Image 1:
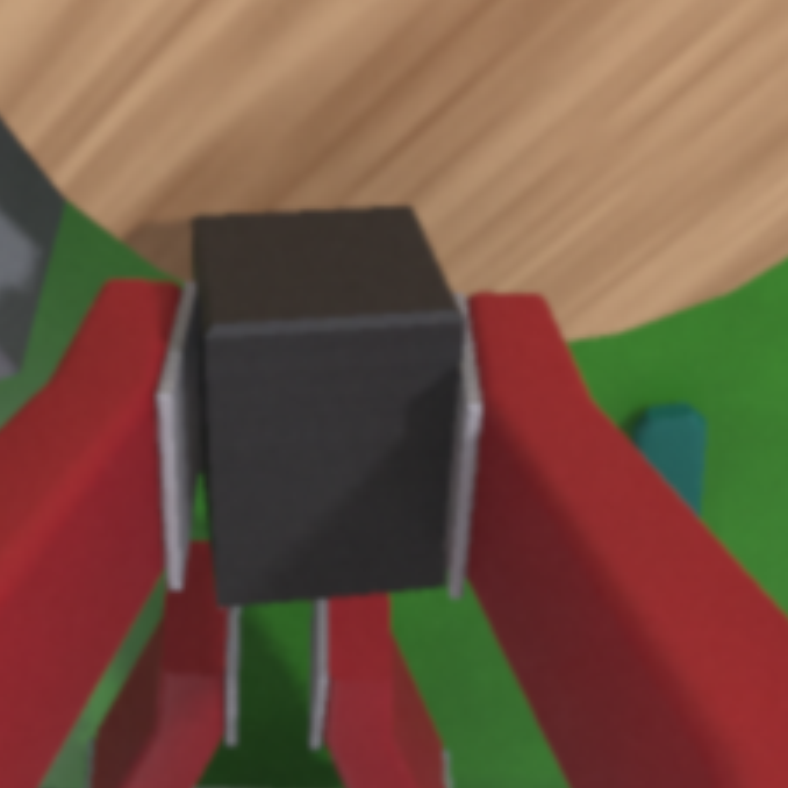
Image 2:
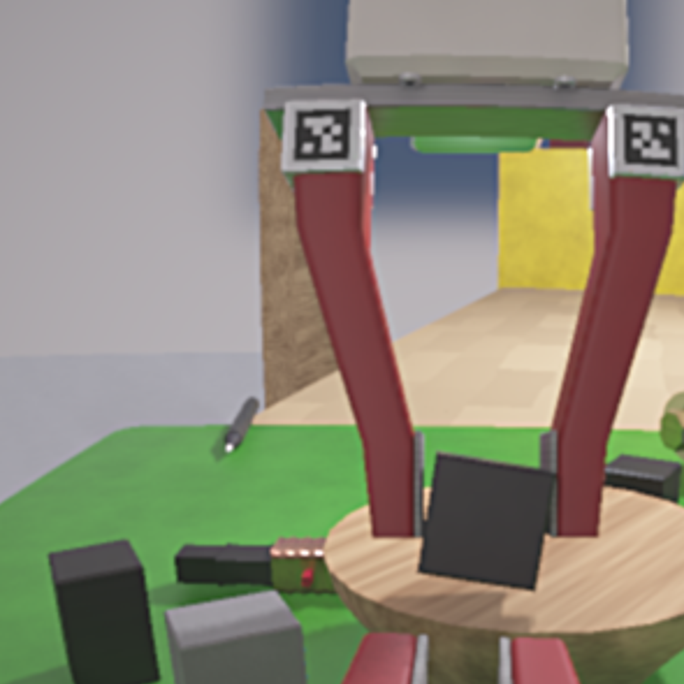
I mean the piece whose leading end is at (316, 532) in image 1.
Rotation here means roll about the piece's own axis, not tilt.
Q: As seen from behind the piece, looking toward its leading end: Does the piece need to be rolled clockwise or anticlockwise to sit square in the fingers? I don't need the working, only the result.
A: clockwise
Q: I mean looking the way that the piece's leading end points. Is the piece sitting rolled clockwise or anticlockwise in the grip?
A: anticlockwise
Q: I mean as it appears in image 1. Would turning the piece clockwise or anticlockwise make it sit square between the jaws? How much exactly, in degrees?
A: clockwise, 9.6°
